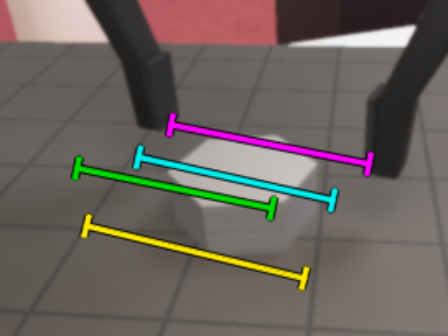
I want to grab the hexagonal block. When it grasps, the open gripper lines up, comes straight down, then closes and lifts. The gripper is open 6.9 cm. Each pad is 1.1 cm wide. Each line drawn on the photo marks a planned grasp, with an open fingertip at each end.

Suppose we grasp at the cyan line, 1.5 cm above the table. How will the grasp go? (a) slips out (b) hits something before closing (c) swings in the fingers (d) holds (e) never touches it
d
